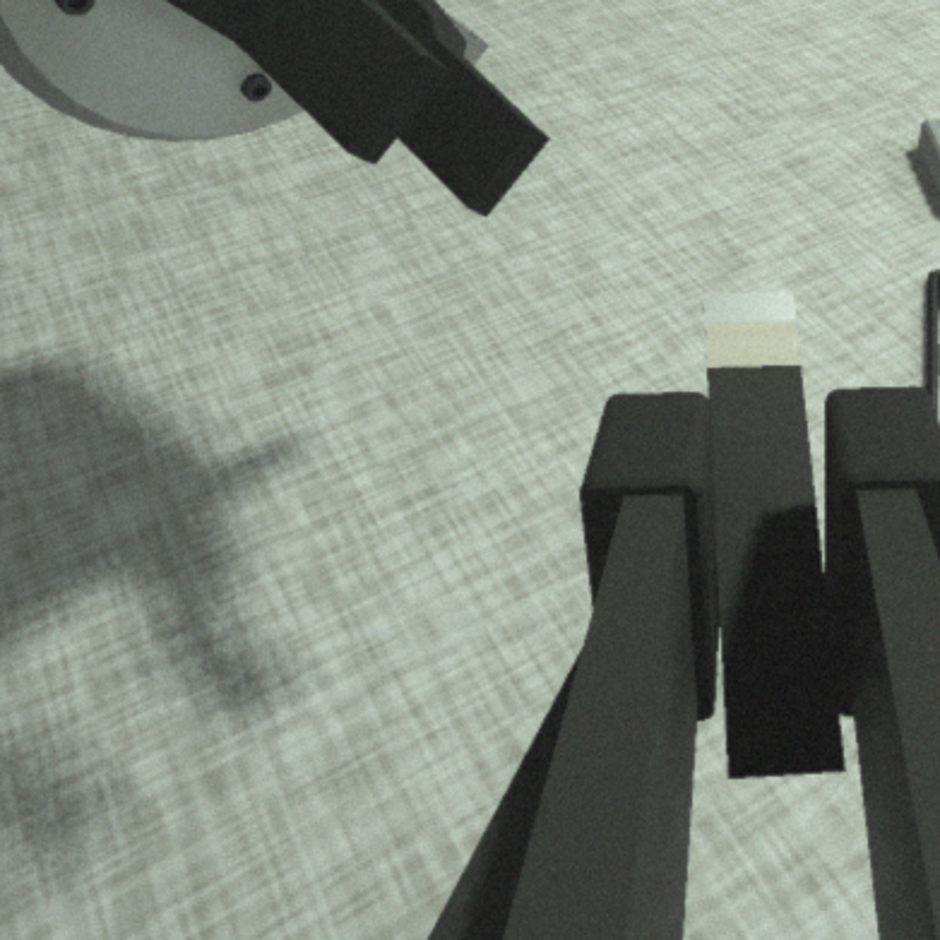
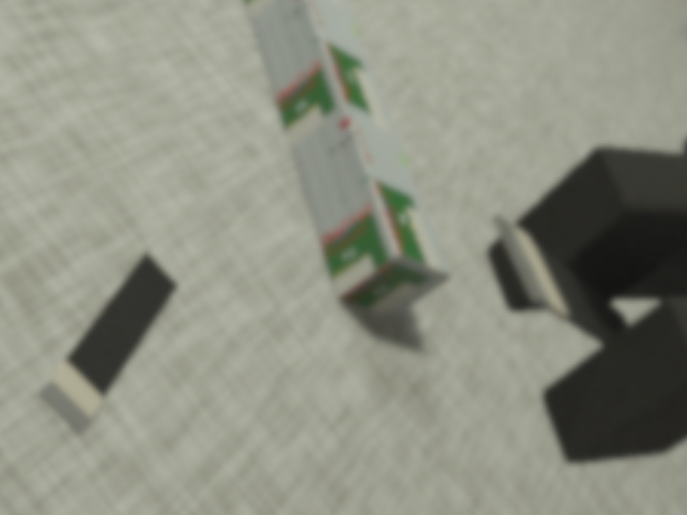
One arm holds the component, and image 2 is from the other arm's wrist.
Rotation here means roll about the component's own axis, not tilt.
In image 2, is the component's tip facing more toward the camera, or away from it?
Toward
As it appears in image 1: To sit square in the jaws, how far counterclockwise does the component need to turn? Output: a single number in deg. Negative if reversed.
+4
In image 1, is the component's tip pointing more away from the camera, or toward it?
Away
